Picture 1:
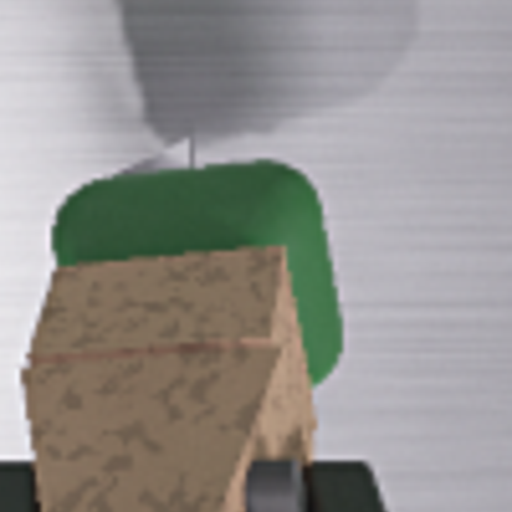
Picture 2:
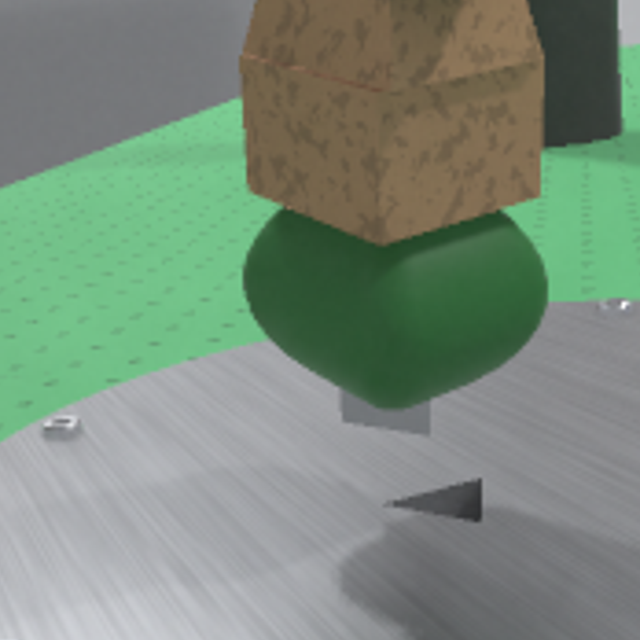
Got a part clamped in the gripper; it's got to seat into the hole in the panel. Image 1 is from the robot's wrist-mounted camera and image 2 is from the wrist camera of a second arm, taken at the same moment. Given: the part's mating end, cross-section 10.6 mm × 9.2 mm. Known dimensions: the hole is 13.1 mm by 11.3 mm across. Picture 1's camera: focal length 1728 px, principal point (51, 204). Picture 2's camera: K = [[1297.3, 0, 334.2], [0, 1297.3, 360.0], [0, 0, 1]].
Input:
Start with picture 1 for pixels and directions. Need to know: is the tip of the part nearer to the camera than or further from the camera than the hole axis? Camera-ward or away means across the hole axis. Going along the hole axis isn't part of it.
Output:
nearer

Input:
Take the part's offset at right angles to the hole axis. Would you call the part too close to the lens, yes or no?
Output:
Yes

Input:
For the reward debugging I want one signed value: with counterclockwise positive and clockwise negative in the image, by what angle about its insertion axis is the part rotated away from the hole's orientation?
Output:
13.3°

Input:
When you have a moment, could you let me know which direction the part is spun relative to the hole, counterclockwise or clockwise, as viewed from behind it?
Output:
Counterclockwise

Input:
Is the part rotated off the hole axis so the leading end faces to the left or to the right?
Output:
right

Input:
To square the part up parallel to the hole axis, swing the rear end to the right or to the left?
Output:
right

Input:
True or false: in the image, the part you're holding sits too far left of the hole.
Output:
False

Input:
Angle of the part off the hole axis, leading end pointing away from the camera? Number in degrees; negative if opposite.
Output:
1.8

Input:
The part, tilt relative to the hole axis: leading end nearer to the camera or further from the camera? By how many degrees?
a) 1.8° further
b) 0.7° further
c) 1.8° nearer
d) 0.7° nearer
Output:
a
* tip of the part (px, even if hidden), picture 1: (213, 204)
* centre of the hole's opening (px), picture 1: (160, 183)
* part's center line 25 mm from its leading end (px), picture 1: (188, 336)
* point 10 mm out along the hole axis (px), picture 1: (164, 231)
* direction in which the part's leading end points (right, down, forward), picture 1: [0.18, -0.53, 0.83]
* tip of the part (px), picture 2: (395, 417)
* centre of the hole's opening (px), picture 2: (447, 501)
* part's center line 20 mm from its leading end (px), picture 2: (392, 251)
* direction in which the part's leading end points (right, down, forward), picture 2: [0.04, 0.90, 0.43]
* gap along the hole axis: 9.2 mm
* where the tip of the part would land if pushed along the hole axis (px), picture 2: (402, 492)
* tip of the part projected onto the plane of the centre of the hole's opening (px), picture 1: (207, 161)

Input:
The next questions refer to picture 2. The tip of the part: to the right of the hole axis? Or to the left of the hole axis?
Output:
left

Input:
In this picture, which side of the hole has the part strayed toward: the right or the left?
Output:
It has strayed toward the left.
